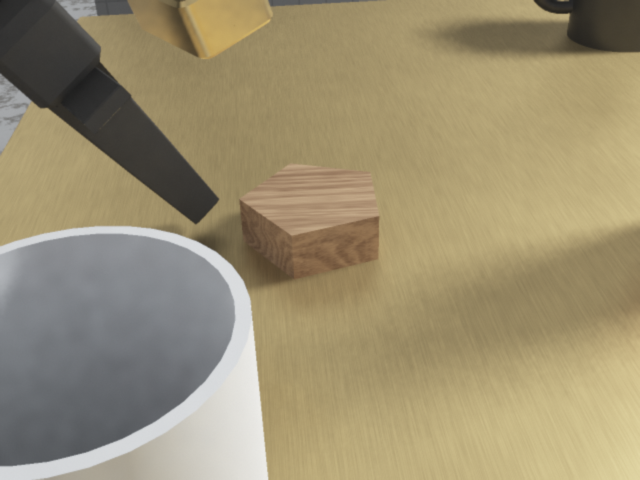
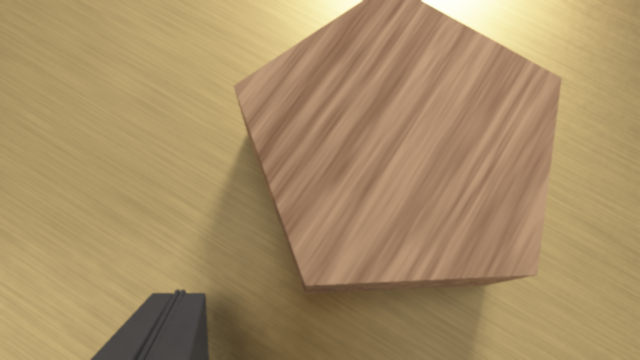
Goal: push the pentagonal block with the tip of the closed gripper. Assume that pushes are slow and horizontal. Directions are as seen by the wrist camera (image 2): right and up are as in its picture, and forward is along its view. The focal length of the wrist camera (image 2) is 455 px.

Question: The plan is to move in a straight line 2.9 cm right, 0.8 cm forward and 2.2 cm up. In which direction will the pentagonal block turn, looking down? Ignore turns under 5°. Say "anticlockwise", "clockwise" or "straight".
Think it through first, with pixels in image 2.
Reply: The push goes from [183, 327] to [332, 209].
In image 2, it goes mostly right.
The center of mass is at [394, 152]. Projected to the push's height, it's at [392, 157].
The push's line passes through the center of mass.
Pushing right, through the center of mass, slides it with almost no turn.
Answer: straight
